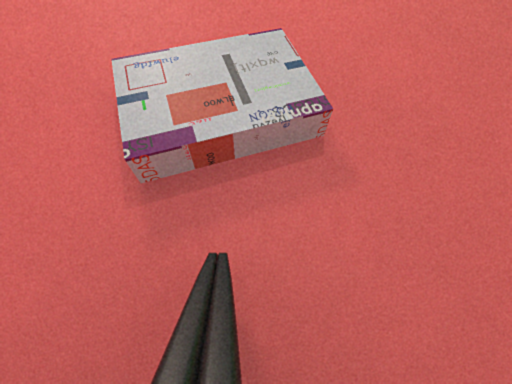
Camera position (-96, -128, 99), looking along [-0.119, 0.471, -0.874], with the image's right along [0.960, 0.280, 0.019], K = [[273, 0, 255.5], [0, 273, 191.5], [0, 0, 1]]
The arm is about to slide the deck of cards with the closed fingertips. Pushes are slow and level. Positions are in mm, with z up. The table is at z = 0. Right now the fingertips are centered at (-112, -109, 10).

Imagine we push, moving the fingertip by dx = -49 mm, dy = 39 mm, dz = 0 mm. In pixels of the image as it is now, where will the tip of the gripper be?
(139, 140)

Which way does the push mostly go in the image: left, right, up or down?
up

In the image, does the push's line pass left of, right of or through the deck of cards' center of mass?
Left of it

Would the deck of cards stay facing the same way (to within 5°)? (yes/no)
no

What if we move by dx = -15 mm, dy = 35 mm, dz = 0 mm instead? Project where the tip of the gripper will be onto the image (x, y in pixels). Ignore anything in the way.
(212, 168)

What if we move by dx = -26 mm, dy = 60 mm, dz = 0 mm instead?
(210, 115)
